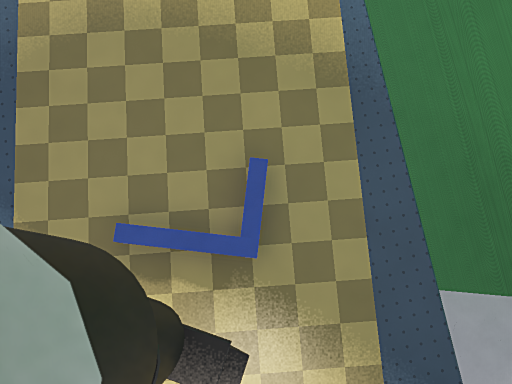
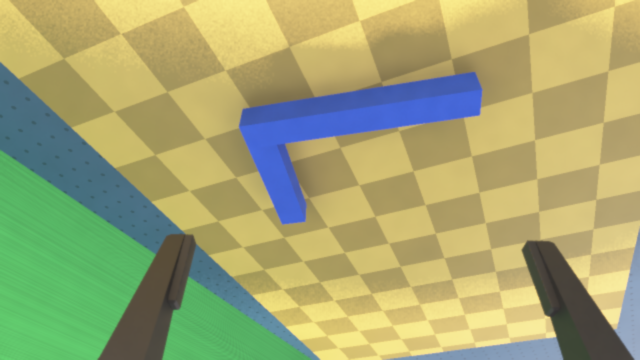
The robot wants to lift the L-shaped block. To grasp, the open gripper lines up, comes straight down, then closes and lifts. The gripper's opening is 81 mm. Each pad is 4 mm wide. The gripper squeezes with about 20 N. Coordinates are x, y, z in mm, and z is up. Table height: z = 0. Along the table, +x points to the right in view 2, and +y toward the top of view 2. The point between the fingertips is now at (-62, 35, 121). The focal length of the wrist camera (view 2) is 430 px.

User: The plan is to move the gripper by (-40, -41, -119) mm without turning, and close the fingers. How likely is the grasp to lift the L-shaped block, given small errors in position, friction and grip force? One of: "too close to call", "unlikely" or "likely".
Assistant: unlikely

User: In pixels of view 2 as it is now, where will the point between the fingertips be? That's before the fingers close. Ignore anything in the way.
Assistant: (263, 90)

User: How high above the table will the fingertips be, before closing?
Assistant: 2 mm

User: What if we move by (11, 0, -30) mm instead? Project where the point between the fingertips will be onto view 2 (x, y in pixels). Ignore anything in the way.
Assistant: (393, 157)

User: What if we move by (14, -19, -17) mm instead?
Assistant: (396, 230)
